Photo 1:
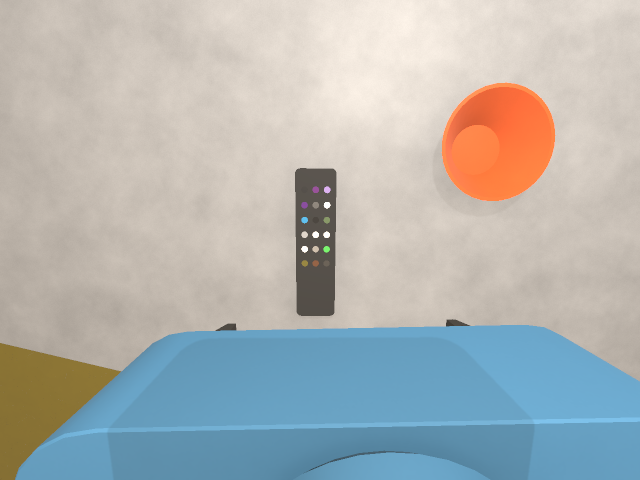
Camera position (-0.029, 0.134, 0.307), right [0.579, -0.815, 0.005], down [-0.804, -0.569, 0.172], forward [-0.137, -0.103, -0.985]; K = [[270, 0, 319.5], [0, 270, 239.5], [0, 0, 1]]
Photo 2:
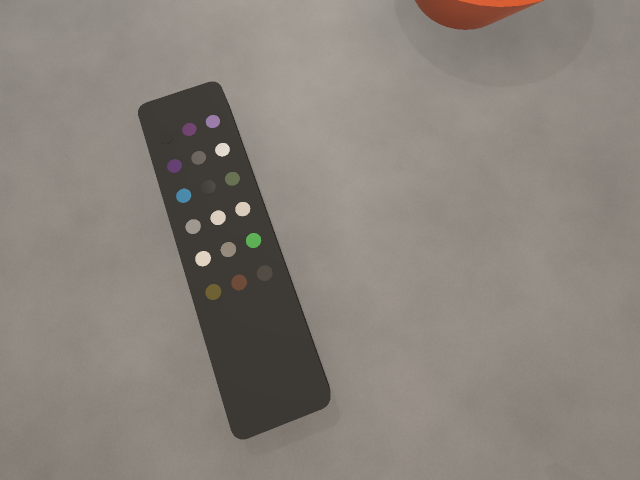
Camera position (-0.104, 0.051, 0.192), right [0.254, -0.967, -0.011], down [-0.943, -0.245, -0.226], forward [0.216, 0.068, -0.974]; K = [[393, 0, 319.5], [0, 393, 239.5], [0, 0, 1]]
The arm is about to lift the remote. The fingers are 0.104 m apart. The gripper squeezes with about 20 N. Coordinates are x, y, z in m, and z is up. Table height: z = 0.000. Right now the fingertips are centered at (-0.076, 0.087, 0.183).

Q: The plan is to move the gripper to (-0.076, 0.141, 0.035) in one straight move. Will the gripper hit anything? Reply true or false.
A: false
